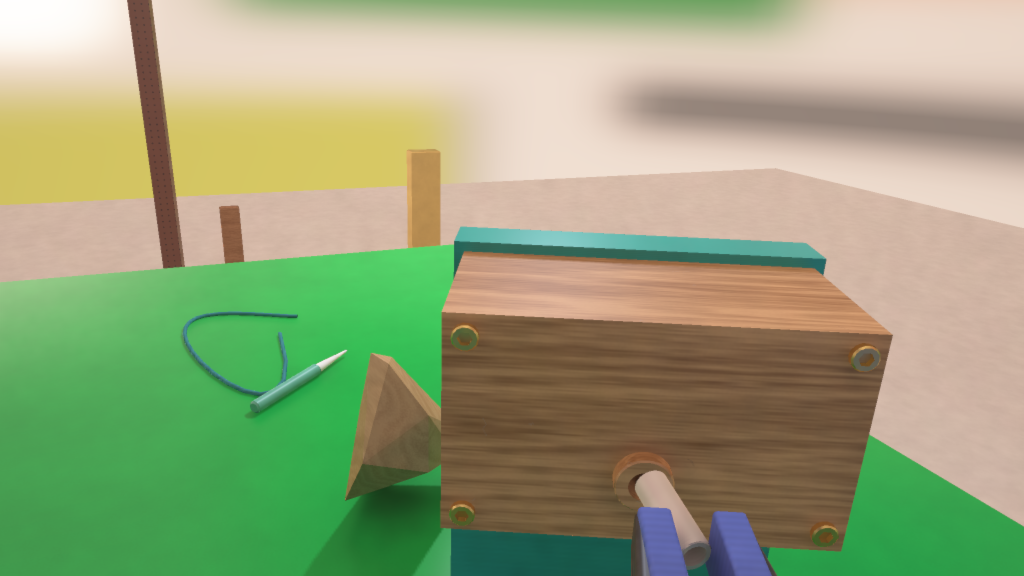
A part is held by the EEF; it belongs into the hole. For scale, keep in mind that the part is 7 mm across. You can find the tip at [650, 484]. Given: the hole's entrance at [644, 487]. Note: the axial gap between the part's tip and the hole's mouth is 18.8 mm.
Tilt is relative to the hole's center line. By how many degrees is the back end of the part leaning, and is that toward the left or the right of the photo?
13.8°, toward the right.

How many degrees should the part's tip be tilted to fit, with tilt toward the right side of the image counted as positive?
13.8°

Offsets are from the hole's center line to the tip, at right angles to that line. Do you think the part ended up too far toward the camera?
Yes

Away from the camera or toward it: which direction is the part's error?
Toward the camera.

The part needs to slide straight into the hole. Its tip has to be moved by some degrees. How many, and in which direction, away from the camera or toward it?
11.0 degrees, away from the camera.

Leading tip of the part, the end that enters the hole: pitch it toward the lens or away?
Away
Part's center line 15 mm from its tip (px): [683, 538]
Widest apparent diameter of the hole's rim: 33 px
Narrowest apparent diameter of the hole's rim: 27 px
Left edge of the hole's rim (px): [628, 490]
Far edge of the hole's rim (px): [647, 500]
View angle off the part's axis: 48.5°
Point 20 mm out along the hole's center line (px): [657, 544]
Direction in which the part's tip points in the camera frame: [-0.24, -0.43, 0.87]
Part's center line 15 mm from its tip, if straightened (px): [662, 532]
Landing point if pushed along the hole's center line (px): [639, 435]
